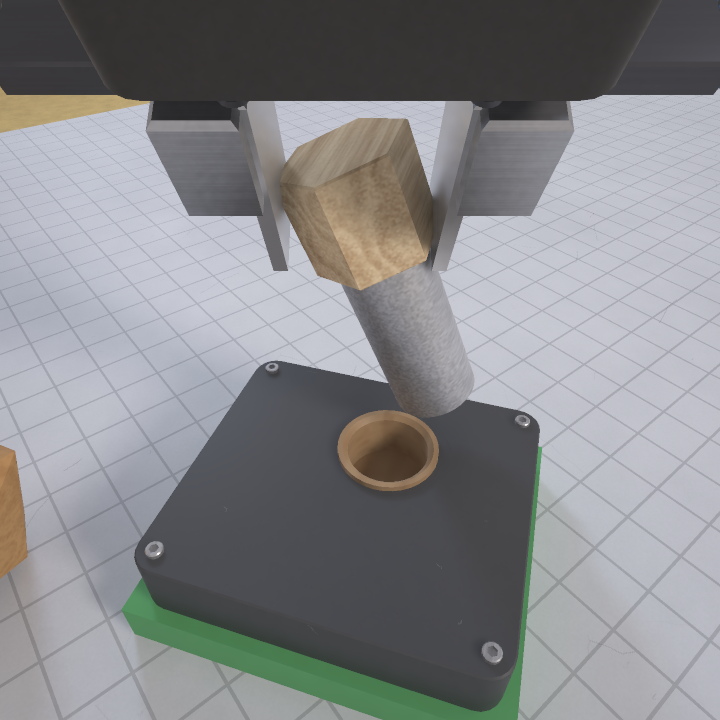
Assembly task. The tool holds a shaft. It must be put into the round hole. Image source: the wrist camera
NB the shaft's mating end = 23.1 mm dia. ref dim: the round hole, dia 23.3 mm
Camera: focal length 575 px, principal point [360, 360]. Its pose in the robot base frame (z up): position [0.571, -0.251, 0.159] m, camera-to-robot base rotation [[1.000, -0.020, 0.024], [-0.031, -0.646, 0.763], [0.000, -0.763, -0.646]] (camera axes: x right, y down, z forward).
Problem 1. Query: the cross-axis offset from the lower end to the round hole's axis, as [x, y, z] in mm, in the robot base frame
[-14.4, -10.7, 0.0]
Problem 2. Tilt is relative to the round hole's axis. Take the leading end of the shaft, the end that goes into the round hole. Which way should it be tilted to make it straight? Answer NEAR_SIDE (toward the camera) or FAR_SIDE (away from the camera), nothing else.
NEAR_SIDE
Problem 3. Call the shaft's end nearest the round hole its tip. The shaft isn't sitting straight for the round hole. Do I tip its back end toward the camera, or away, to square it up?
Away
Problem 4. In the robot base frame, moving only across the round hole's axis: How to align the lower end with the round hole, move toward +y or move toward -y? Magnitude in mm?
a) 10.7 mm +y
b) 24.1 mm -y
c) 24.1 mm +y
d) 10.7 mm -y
d
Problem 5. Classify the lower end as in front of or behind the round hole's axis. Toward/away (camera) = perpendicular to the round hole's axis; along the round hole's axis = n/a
behind
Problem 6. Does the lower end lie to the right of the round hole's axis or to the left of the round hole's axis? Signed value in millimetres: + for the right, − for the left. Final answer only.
12.5
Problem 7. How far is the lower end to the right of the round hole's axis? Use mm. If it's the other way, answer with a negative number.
12.5
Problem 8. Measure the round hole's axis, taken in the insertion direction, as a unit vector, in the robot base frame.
[0.00, 0.00, -1.00]
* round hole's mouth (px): [388, 446]
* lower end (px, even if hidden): [436, 391]
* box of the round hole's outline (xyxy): [347, 417, 428, 478]
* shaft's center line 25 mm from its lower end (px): [410, 327]
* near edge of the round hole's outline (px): [384, 478]
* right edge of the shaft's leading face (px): [469, 385]
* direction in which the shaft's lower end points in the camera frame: [0.35, 0.70, 0.62]
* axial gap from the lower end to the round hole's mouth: 11.3 mm
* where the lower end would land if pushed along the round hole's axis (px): [433, 418]
